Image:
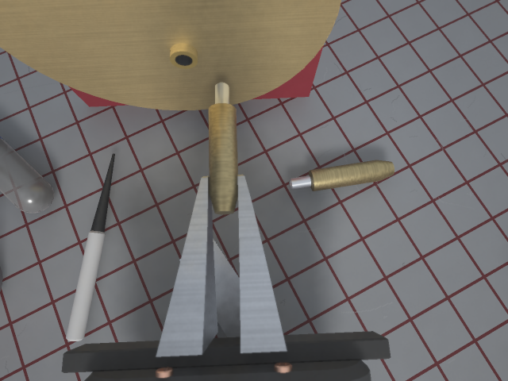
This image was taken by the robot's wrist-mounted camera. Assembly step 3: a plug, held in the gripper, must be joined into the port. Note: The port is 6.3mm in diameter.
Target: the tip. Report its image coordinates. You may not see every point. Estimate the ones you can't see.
(221, 85)
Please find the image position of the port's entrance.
(183, 60)
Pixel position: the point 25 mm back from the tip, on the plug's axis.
(223, 143)
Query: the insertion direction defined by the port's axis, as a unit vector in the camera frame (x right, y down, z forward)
[-0.04, -0.97, 0.25]
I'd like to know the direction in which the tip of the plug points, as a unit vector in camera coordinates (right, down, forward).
[-0.04, -0.97, 0.25]
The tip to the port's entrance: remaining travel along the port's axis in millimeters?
2.9 mm
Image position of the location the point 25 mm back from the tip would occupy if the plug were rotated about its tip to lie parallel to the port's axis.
(223, 143)
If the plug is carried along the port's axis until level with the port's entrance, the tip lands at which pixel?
(221, 78)
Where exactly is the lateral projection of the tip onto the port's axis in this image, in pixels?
(183, 67)
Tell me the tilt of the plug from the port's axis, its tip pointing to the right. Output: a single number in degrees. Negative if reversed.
0
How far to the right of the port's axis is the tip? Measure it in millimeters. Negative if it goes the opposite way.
+14.2
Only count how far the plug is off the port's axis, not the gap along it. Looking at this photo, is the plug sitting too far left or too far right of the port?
It's sitting too far right.
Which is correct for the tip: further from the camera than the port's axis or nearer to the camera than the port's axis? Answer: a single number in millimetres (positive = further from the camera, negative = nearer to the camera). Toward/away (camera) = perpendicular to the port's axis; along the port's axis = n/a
+10.1
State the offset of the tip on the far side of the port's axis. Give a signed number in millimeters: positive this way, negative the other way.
+10.1
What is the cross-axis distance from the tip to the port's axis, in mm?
17.4
